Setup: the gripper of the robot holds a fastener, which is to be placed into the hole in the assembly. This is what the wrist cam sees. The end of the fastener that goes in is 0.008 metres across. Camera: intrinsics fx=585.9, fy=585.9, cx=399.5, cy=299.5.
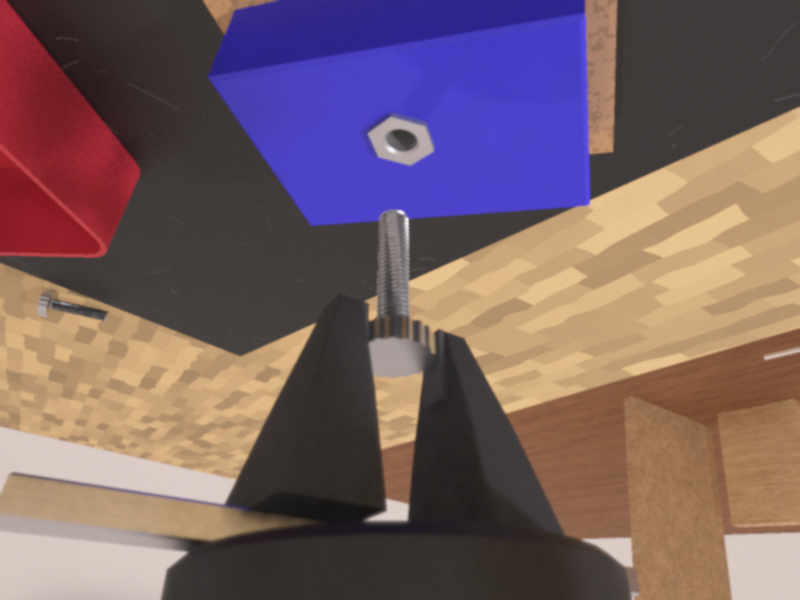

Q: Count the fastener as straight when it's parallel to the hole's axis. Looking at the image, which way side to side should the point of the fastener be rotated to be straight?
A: Right

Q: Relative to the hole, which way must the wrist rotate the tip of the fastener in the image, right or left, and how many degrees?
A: Right, 7 degrees

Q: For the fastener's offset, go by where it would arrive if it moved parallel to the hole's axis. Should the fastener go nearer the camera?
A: No

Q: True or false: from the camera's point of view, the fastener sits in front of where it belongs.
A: True

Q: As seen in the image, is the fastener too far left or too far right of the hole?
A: Too far right

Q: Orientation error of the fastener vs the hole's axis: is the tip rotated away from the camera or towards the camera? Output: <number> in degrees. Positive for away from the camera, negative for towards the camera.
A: +7

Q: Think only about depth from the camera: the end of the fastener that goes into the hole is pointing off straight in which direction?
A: Away from the camera

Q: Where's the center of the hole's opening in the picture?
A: (401, 142)

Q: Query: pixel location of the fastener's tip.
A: (393, 218)

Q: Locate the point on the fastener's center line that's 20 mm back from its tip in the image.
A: (393, 279)

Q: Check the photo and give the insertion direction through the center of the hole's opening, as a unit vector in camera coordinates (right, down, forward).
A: [0.13, -0.87, 0.47]

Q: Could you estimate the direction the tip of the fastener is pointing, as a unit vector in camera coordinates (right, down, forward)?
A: [0.00, -0.83, 0.56]

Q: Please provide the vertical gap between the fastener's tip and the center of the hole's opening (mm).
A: 28.0

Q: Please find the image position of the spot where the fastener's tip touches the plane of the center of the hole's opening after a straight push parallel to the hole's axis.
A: (406, 140)
